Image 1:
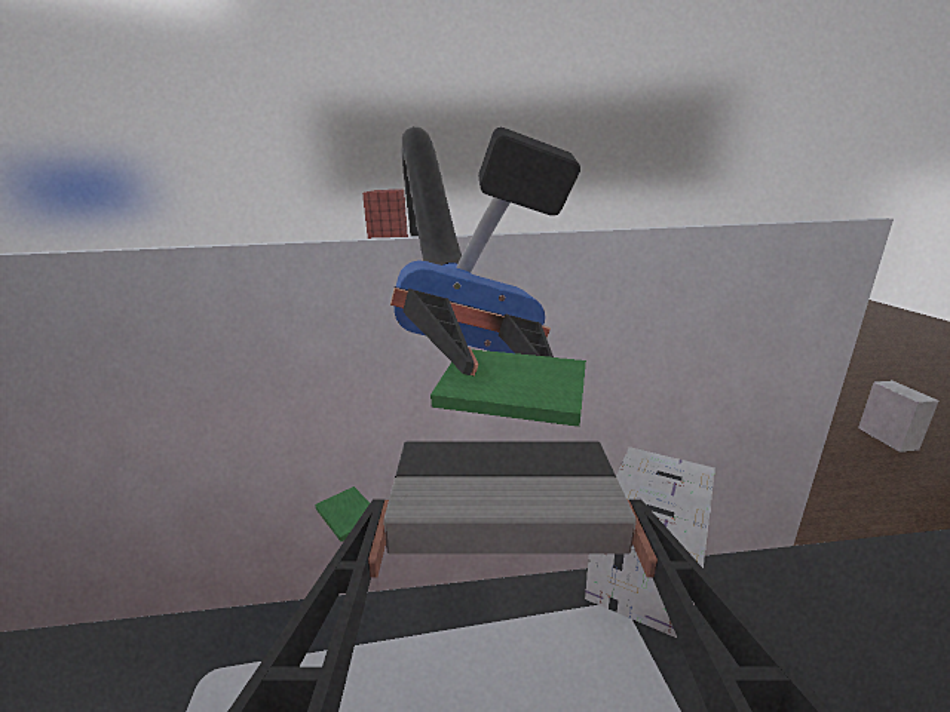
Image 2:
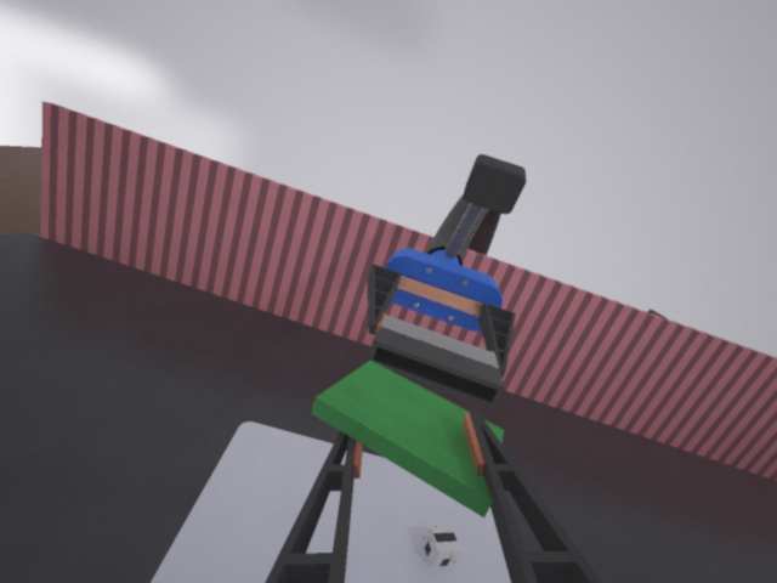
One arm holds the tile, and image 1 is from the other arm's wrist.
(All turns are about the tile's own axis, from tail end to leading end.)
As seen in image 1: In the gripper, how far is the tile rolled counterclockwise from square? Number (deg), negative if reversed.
21.2

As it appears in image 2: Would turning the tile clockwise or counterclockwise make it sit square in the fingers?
counterclockwise

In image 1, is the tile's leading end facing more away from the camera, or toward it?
toward
